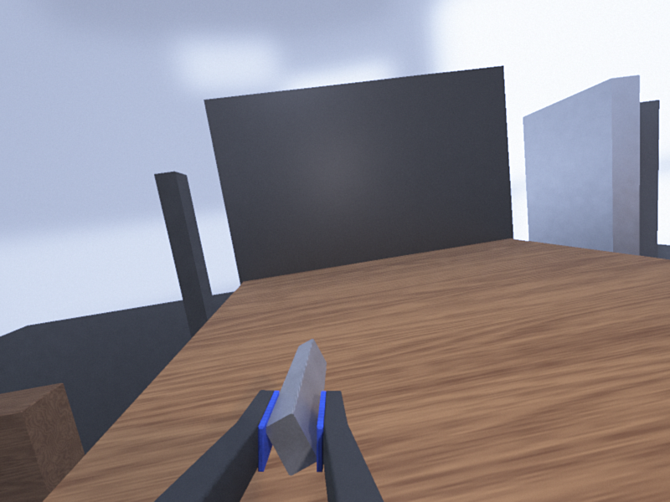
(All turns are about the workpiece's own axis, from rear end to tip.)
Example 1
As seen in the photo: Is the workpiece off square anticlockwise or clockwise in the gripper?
Anticlockwise
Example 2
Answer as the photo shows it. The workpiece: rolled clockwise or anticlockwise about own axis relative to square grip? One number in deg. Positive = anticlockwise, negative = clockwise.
29
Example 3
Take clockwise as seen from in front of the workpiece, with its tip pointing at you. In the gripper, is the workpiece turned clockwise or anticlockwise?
Clockwise
